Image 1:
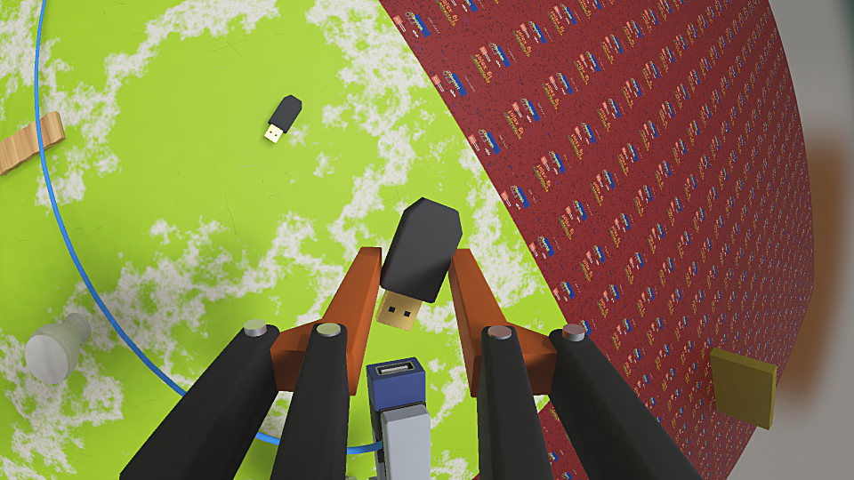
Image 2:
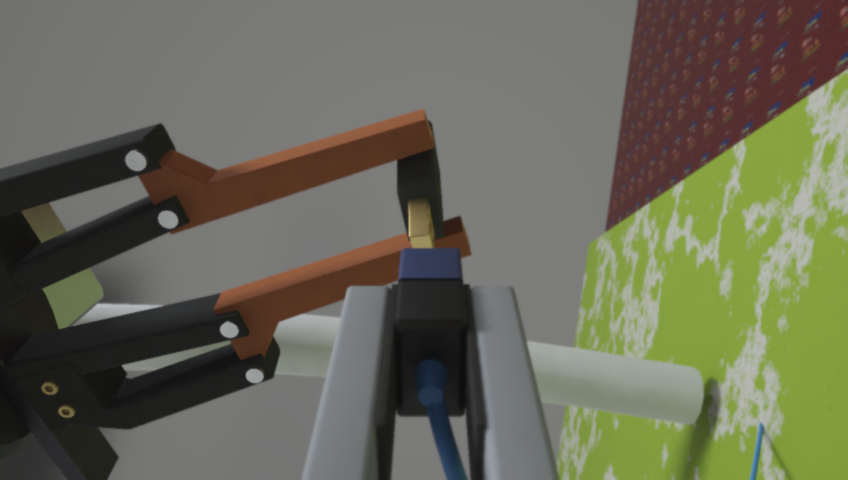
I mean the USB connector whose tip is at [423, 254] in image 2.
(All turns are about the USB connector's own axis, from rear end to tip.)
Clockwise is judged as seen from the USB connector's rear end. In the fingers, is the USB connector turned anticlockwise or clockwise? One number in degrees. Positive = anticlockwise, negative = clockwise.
11
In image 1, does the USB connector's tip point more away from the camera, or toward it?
away
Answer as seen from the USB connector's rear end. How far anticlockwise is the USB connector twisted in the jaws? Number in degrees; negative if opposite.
11
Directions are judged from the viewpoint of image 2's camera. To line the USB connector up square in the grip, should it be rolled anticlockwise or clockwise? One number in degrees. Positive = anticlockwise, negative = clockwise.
11
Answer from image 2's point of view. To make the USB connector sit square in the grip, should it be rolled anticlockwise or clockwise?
anticlockwise
